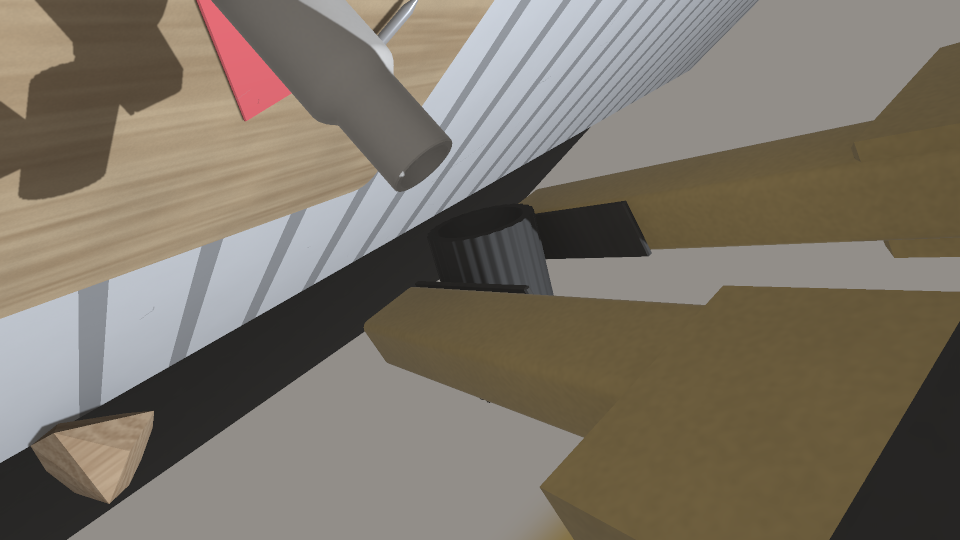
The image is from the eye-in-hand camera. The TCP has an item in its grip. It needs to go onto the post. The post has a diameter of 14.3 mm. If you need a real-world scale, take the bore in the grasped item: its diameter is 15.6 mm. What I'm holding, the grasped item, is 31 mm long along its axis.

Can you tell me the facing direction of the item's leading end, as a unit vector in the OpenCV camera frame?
[-0.25, -0.91, -0.32]

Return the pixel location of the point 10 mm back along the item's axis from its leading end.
(493, 273)

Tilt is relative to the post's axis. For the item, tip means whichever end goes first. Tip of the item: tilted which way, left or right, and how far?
26° to the right

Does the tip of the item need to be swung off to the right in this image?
No.

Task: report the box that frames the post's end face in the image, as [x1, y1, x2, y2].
[395, 139, 453, 192]

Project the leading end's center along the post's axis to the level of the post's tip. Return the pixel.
(421, 156)

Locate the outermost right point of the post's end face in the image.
(452, 141)

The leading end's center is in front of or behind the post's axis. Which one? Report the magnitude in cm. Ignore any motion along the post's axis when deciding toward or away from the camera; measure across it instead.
0.6 cm in front

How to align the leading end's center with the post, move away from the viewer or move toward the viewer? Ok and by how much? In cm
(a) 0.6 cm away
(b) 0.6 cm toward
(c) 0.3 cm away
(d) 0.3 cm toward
a

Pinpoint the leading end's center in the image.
(479, 221)

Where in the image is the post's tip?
(424, 166)

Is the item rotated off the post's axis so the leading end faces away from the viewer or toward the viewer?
toward

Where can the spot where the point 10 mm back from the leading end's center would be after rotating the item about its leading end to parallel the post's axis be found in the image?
(517, 264)

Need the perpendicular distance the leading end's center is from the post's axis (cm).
0.6
